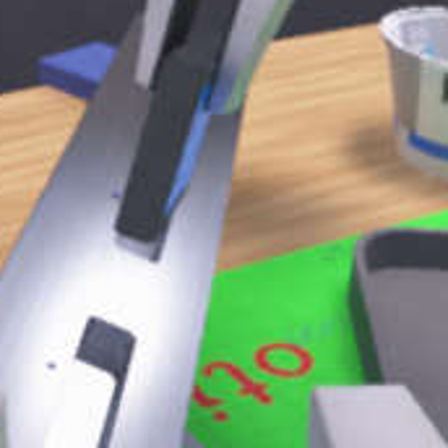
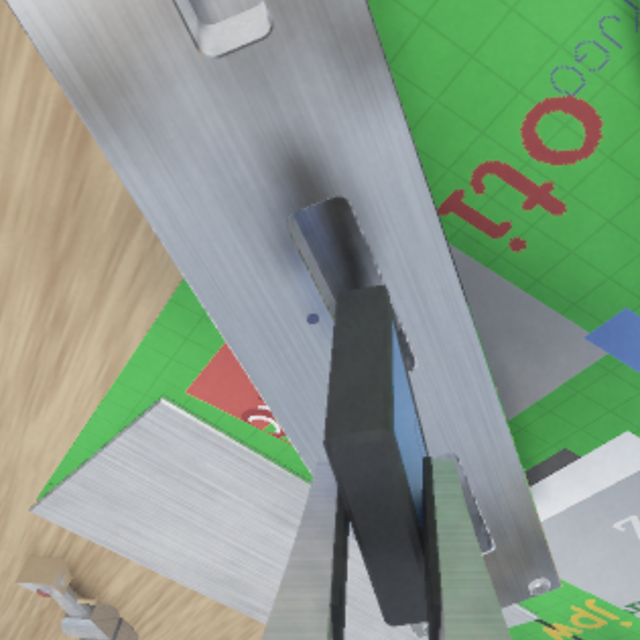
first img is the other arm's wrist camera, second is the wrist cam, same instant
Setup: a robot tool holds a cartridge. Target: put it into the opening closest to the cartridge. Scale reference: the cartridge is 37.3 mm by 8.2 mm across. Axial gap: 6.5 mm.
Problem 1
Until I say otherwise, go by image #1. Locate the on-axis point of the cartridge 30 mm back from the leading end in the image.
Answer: [193, 74]

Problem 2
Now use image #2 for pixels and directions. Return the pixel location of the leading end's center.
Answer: [385, 379]

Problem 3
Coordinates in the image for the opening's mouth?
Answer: [357, 300]

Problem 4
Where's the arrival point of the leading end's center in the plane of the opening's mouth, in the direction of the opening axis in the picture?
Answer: [378, 354]

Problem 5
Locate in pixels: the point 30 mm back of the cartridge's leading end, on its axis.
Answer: [386, 511]

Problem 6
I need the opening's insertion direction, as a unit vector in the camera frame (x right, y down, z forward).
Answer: [-0.20, -0.66, 0.73]

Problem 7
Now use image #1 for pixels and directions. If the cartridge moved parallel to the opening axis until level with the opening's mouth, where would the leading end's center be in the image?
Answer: [138, 238]

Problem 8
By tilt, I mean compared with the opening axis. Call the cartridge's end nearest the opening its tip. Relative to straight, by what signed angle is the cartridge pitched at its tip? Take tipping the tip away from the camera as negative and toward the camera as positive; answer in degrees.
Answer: +8.9°

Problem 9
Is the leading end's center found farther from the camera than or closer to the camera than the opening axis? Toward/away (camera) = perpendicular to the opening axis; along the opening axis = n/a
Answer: closer

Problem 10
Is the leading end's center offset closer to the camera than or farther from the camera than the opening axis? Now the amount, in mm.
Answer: closer, 12.7 mm

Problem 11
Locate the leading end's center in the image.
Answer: [150, 213]

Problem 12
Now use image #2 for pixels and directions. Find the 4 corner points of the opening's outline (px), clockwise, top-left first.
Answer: [283, 218], [344, 194], [418, 368], [368, 387]

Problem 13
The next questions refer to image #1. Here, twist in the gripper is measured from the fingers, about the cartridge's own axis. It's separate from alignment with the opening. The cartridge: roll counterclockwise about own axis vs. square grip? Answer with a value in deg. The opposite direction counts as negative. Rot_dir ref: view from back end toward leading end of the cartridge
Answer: +12.0

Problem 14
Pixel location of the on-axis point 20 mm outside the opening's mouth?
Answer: [188, 136]

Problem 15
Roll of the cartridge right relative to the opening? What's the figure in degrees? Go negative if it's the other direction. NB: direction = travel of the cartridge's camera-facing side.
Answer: -6.7

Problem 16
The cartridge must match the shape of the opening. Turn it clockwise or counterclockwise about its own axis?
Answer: counterclockwise

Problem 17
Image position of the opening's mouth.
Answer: [149, 212]

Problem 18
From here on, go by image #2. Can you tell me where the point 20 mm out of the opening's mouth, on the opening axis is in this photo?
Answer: [381, 384]

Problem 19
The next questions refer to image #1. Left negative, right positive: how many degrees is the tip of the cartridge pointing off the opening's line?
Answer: 9.1°

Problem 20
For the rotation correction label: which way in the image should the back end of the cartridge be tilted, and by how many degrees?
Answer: Right, 9.1°

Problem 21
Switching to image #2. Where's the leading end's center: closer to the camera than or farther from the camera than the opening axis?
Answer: farther

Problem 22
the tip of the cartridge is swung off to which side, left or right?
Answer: right

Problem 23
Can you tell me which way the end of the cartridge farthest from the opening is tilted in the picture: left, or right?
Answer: Left
